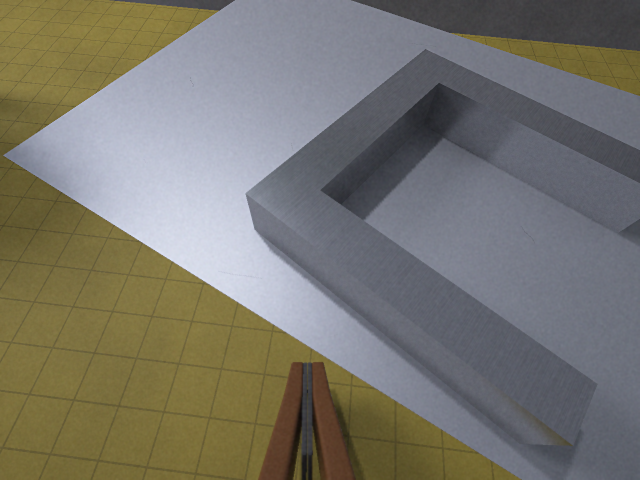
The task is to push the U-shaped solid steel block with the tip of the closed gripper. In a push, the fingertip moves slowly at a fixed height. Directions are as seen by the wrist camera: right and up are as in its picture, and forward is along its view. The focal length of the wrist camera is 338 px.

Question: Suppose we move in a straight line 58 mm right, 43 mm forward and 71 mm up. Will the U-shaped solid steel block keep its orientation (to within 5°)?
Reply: Yes

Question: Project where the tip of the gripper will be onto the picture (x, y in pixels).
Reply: (417, 212)

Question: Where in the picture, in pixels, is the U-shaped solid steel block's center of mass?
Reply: (433, 183)

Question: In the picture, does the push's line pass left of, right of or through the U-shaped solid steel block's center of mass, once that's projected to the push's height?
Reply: Through it

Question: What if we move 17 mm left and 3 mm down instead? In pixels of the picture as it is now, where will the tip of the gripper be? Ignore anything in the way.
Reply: (266, 384)

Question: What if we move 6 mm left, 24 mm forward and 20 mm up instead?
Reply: (296, 315)

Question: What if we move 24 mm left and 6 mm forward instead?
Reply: (253, 371)
